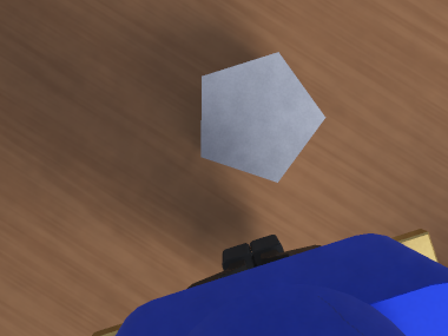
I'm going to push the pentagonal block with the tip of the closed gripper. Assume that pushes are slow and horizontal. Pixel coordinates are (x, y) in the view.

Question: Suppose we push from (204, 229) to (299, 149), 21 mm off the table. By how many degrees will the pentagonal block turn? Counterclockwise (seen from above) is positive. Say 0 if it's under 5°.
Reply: 40
